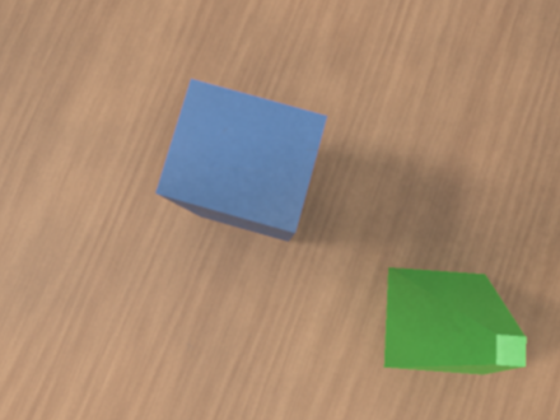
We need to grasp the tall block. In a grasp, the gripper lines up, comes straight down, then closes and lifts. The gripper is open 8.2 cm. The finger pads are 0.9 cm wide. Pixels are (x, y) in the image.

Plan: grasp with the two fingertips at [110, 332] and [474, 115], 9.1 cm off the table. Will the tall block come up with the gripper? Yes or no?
No
